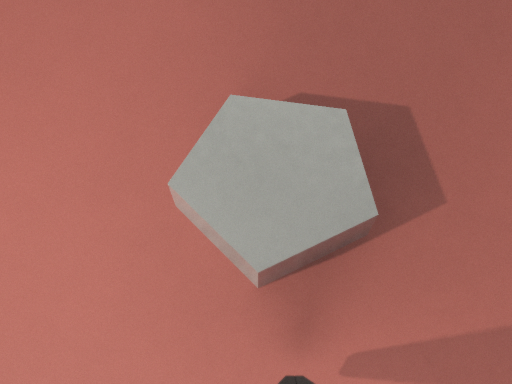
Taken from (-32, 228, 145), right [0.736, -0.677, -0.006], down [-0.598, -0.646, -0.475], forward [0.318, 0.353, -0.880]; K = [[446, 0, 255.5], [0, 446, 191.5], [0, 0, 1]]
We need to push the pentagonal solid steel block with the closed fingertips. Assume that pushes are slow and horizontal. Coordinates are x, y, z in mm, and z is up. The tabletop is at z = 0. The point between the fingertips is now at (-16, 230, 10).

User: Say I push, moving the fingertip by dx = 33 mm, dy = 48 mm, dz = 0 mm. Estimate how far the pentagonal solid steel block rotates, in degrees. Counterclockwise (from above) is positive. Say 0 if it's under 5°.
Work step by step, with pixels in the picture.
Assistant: The push goes from (294, 383) to (262, 199).
In the picture, it goes mostly up.
The center of mass is at (275, 181).
The push's line passes left of the center of mass.
Pushing up, left of the center of mass, turns it clockwise.
Answer: -12
